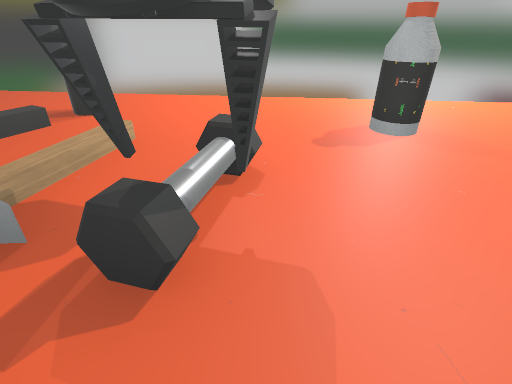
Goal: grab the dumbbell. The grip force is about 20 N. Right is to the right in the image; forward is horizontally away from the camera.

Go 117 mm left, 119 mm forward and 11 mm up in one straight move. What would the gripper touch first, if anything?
Nothing
